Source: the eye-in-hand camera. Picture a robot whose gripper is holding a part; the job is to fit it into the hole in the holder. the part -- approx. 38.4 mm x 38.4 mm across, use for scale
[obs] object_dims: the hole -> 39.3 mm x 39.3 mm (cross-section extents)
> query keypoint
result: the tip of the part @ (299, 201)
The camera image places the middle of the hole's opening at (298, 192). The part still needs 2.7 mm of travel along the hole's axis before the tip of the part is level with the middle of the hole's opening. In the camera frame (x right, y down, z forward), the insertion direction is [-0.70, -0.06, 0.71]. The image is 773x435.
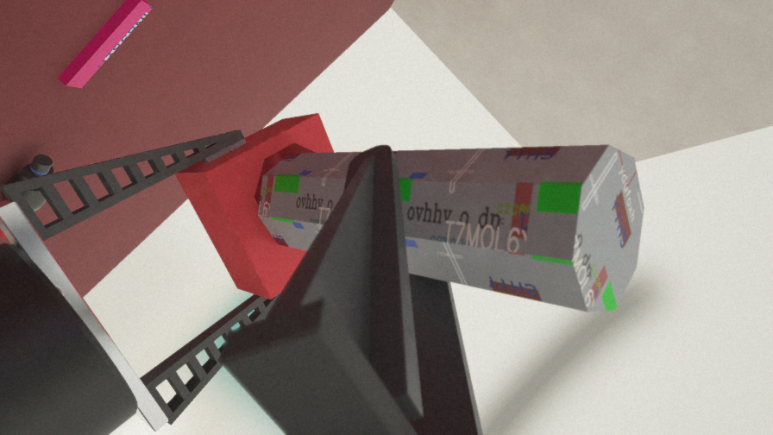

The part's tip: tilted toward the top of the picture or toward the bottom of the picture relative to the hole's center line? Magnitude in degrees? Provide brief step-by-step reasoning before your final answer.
Tip at (299, 201)
50 mm back along its center line: (379, 208)
If it were straight, that would be at (380, 205)
The difference has a component of 3.7 px toward the bottom of the picture
At about 2.81 px/mm, that's 3.7 / 2.81 = 1.3 mm
Its rear end leans asin(1.3 / 50) = 1° that way, so its tip points toward the top of the picture
Answer: Up, 1°
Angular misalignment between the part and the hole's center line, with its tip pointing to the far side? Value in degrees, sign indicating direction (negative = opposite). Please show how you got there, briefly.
Tip at (299, 201)
50 mm back along its center line: (379, 208)
If it were straight, that would be at (380, 205)
The difference has a component of 0.5 px to the near side
At about 2.03 px/mm, that's 0.5 / 2.03 = 0.2 mm
Its rear end leans asin(0.2 / 50) = 0° that way
Answer: 0
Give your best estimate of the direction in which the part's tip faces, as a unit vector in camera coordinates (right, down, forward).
[-0.69, -0.08, 0.72]
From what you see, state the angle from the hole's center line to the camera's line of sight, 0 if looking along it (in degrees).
34°
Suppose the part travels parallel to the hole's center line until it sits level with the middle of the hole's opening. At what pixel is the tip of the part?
(296, 201)
